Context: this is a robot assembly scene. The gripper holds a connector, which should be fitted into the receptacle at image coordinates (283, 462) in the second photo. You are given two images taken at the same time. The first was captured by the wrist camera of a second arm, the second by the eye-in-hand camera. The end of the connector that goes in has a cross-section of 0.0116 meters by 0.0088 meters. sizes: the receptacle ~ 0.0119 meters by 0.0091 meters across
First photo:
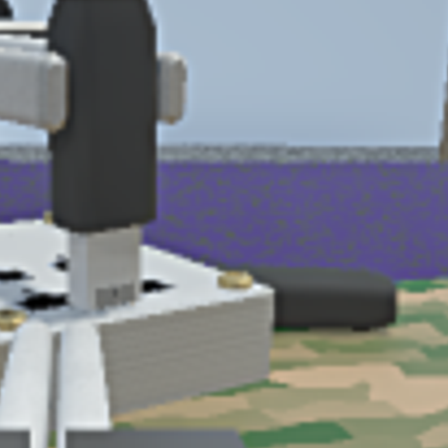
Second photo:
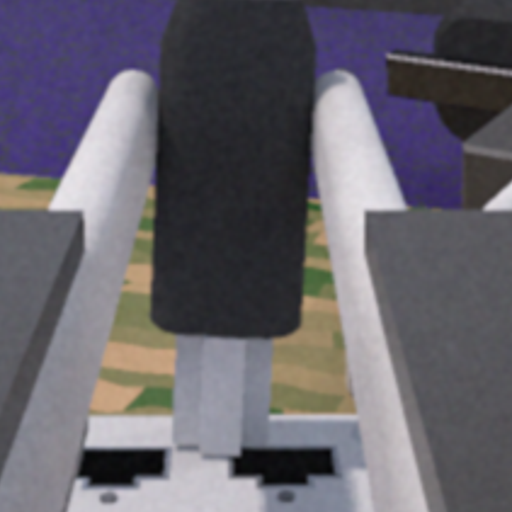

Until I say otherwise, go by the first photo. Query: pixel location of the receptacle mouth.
[51, 302]
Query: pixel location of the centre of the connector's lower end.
[104, 302]
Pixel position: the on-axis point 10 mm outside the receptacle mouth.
[52, 249]
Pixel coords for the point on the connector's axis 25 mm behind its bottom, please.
[103, 168]
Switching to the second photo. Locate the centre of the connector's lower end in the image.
[220, 434]
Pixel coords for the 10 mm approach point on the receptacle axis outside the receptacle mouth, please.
[283, 382]
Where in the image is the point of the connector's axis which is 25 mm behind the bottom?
[229, 240]
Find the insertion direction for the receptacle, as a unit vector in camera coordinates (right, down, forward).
[0.00, 0.99, 0.15]
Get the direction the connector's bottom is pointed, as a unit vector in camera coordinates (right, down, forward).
[-0.05, 0.99, 0.16]
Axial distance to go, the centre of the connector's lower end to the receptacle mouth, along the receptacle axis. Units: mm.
0.4 mm
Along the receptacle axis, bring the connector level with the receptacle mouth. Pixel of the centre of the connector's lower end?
[220, 438]
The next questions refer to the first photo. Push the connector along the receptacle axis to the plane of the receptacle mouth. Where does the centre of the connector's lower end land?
[104, 305]
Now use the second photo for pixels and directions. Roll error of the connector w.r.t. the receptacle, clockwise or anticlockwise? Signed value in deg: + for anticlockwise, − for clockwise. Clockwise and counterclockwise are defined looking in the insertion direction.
-1
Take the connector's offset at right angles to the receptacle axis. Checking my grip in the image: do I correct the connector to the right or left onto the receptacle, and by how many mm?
Right, 7.7 mm
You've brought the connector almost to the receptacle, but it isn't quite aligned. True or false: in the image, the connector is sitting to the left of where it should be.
True
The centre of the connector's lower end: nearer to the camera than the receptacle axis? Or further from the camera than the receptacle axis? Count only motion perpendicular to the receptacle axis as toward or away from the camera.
further
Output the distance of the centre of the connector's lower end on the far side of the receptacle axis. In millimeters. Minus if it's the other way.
6.2
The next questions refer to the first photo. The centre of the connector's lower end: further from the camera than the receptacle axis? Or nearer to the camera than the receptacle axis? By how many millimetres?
nearer, 0.9 mm
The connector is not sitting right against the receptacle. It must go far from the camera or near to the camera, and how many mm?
Far from the camera, by 0.9 mm.
